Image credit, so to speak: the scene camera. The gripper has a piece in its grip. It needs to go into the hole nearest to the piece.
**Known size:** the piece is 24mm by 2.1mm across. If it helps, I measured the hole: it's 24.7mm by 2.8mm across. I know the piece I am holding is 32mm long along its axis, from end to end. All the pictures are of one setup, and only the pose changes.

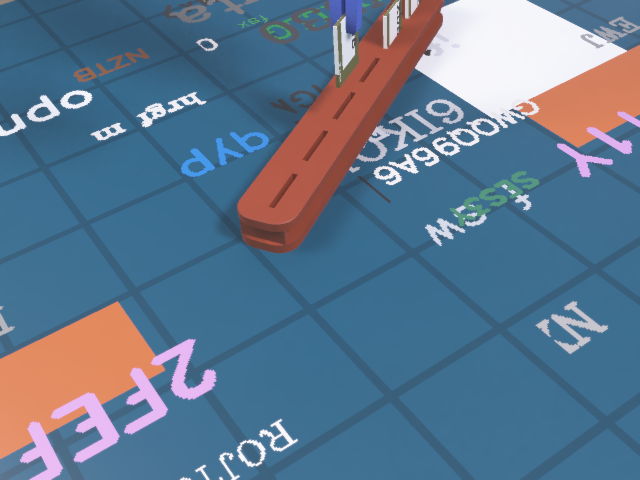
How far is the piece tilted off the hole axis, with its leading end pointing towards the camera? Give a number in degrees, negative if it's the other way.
0

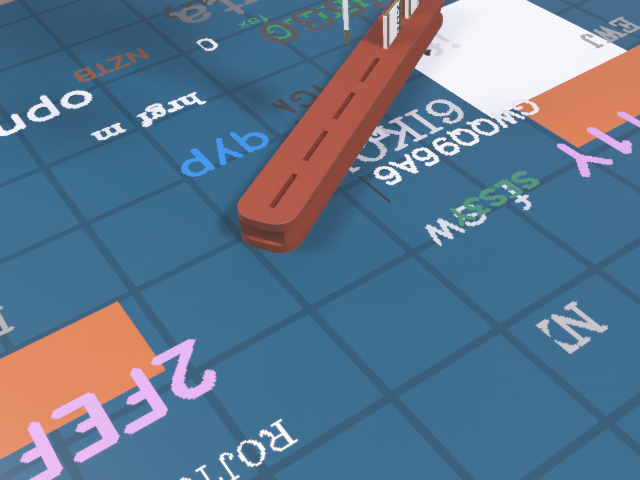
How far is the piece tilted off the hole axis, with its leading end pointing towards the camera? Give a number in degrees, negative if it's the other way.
0
